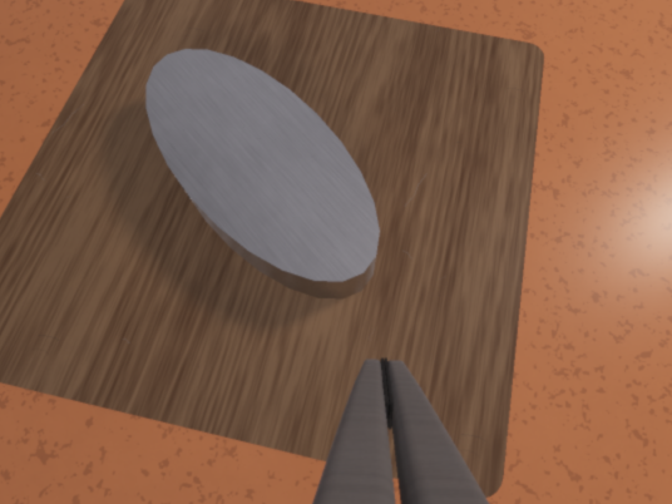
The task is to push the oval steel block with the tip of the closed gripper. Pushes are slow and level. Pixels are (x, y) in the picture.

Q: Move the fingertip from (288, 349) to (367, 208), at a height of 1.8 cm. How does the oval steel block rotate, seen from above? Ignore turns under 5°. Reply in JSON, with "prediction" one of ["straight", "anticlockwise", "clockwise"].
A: {"prediction": "anticlockwise"}

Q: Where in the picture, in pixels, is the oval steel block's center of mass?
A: (260, 168)

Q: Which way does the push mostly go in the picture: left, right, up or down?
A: up
